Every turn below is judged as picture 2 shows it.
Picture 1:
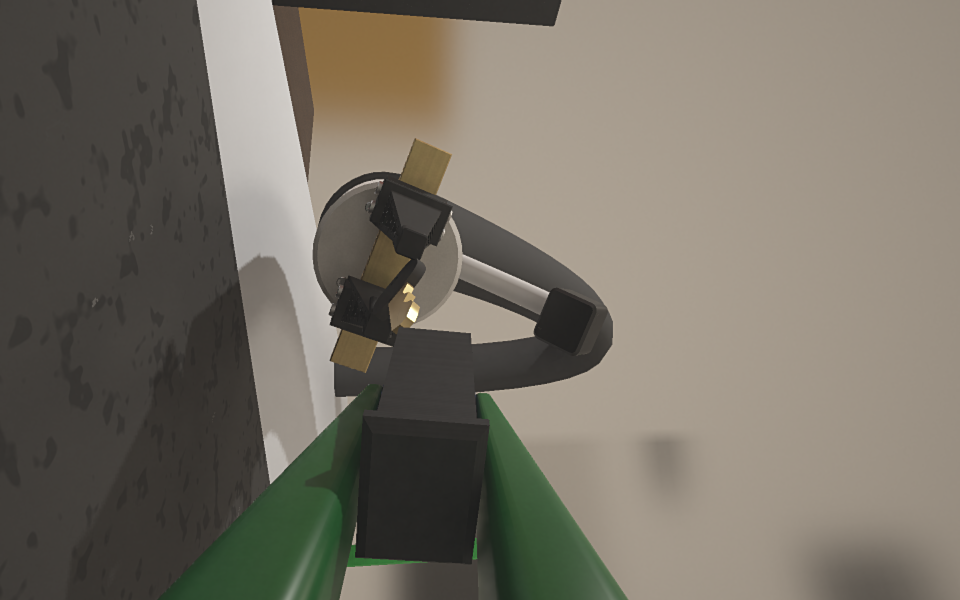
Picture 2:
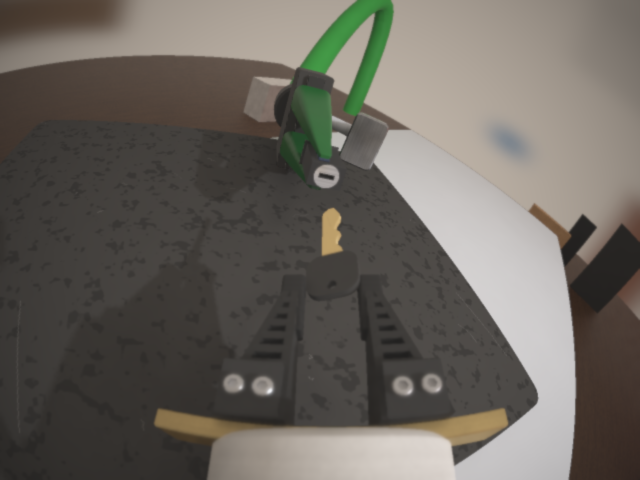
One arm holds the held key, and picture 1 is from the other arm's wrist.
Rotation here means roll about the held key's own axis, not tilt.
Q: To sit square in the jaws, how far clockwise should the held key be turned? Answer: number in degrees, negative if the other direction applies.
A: +18
